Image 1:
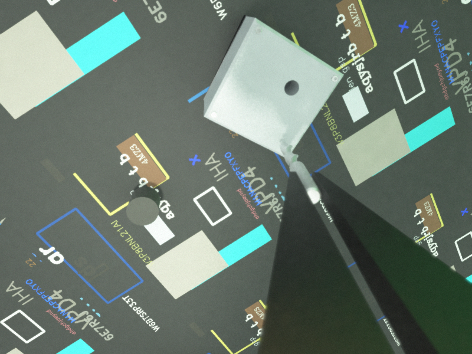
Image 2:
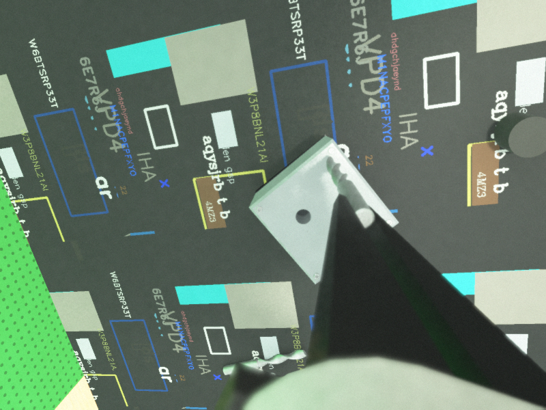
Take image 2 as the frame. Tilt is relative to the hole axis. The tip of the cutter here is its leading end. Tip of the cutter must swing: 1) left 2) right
2

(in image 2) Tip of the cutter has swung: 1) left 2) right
1

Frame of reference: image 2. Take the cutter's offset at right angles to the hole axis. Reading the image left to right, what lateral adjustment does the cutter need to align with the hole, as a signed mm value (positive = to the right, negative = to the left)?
-18 mm

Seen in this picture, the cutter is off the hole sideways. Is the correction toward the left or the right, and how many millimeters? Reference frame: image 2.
Toward the left, 18 mm

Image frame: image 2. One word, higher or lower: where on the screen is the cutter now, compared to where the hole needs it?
higher

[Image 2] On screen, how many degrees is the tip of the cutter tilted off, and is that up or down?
8°, up

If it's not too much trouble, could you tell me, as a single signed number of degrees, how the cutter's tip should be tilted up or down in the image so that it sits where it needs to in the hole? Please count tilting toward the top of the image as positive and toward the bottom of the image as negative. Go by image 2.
-8°
